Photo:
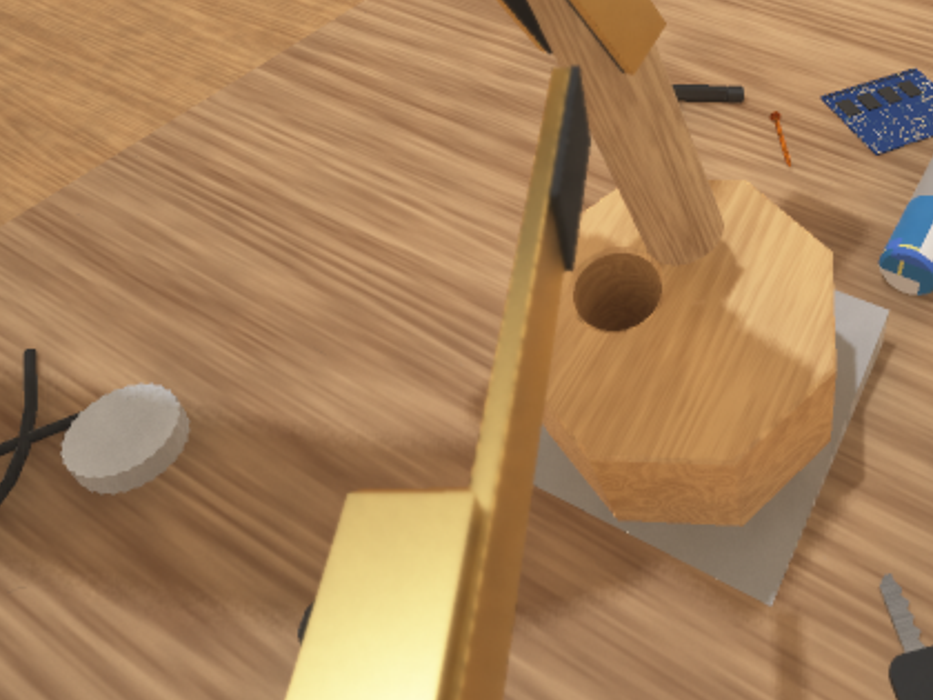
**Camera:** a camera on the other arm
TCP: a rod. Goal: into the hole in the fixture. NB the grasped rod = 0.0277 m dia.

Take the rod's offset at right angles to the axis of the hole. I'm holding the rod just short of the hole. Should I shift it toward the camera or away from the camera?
I should shift it toward the camera.
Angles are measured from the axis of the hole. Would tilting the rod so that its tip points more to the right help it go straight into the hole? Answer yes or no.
no
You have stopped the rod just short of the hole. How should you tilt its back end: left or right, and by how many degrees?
Right, 9°
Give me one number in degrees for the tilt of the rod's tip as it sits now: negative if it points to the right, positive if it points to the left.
-9°
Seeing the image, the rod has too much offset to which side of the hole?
The right
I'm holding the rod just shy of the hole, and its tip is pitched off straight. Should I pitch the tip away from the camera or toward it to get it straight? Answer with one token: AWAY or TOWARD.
AWAY
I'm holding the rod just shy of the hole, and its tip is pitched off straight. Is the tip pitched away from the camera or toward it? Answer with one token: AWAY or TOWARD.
TOWARD
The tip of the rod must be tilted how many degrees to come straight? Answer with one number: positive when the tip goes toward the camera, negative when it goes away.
-10°
